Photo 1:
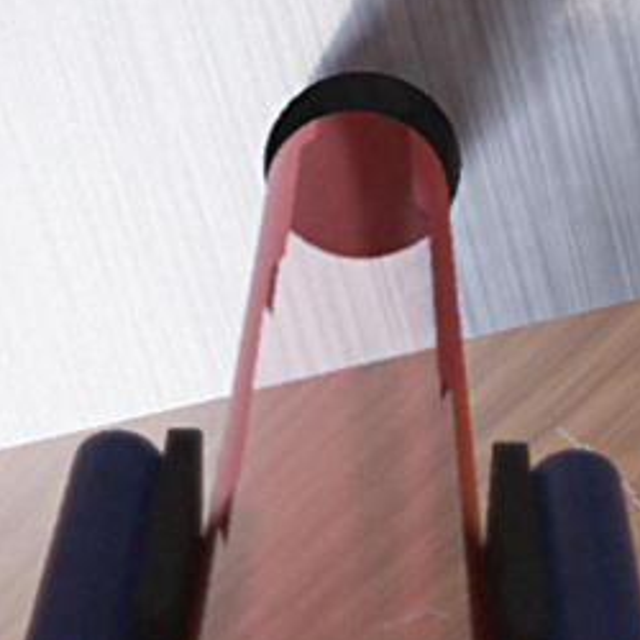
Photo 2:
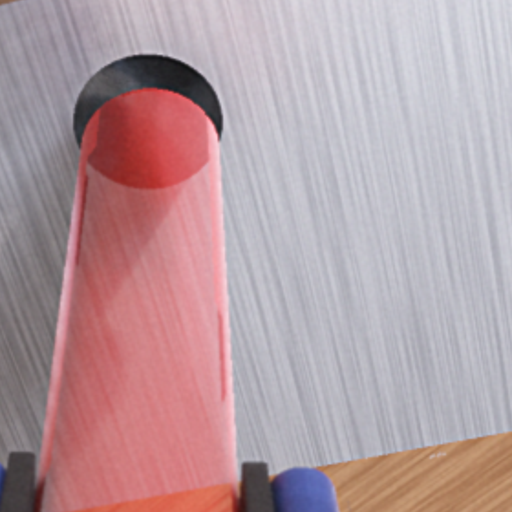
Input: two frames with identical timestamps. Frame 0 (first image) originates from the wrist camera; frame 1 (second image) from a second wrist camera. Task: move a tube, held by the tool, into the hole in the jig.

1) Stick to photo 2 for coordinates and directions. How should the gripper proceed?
It's lined up and straight, so guide it straight in.
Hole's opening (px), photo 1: x=361, y=167
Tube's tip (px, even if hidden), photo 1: x=356, y=194
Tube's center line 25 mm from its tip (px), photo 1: x=351, y=313
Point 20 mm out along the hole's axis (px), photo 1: x=359, y=251
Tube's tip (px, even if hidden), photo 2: x=150, y=147
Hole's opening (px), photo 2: x=147, y=123
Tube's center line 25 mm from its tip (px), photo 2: x=145, y=268
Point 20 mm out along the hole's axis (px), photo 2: x=144, y=211
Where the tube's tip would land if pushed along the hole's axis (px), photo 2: x=150, y=121
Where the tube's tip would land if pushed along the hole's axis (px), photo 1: x=357, y=169
